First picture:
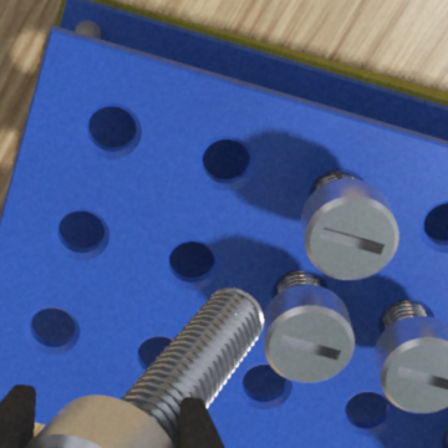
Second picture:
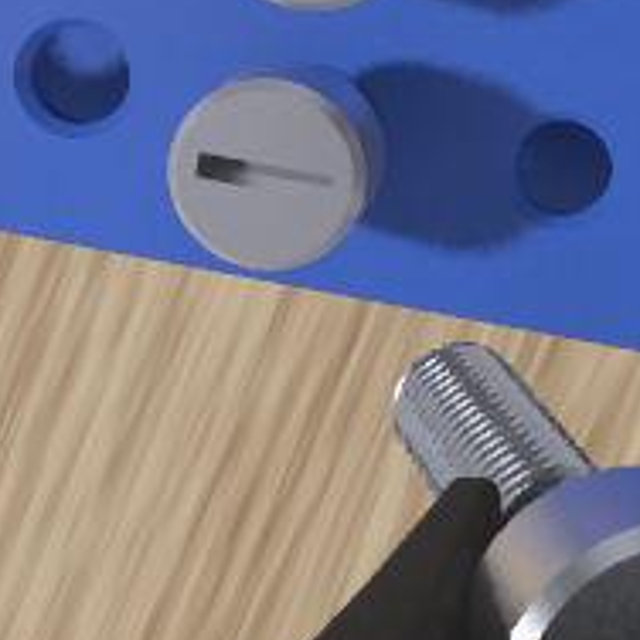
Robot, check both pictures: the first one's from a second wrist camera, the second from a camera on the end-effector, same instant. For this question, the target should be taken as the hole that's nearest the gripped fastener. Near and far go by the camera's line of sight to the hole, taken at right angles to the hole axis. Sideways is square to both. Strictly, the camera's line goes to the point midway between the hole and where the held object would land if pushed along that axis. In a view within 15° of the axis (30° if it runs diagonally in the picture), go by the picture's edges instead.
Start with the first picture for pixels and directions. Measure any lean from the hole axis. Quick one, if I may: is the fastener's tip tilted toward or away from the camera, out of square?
Away
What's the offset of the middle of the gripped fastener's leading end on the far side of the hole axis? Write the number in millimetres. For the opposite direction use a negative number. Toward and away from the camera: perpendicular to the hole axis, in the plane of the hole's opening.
-1.1
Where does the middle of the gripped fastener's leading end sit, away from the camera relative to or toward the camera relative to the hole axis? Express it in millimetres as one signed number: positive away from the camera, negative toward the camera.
-1.1
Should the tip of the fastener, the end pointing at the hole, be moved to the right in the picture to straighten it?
No
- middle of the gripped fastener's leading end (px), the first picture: [235, 315]
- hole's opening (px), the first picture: [226, 163]
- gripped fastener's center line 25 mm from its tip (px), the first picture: [146, 426]
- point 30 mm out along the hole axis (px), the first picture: [231, 245]
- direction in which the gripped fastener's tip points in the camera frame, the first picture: [0.40, -0.27, 0.88]
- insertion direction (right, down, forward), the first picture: [0.00, -0.33, 0.94]
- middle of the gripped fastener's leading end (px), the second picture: [453, 402]
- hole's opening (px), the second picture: [561, 171]
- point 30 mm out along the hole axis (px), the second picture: [505, 280]
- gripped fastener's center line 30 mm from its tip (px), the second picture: [603, 608]
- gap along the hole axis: 50.4 mm
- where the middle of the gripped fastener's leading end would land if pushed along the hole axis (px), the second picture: [562, 183]
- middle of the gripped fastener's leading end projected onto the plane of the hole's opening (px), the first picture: [226, 158]
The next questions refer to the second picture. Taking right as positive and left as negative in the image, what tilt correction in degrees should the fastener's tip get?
21°
